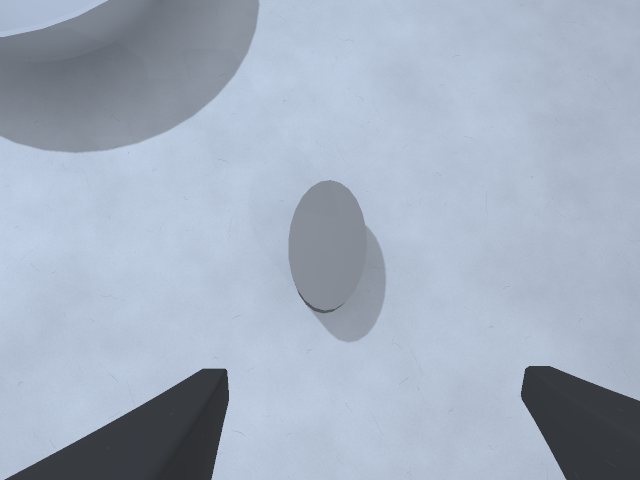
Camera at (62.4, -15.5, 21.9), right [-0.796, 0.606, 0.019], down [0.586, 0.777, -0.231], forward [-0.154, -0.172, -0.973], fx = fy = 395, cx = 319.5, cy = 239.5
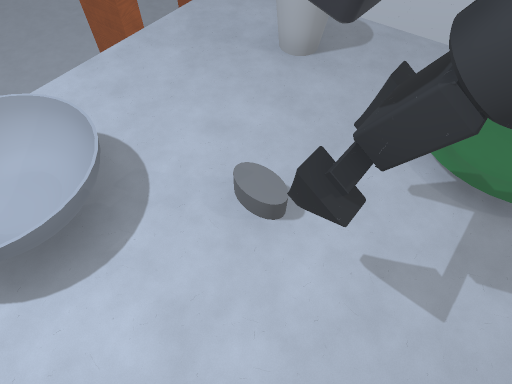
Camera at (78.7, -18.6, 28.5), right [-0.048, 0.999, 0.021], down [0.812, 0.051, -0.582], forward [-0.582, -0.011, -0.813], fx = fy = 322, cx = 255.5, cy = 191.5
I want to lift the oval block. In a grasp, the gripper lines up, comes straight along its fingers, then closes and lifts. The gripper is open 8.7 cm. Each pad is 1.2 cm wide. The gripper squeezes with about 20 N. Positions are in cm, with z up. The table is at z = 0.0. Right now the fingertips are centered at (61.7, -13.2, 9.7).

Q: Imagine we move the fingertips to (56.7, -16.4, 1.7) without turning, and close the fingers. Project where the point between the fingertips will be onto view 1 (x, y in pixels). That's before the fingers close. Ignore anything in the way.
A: (387, 251)

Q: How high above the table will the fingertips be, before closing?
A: 1.7 cm

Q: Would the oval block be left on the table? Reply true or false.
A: true

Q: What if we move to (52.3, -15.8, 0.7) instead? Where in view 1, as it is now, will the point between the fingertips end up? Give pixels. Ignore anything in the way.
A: (452, 217)

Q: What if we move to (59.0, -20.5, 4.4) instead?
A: (304, 200)
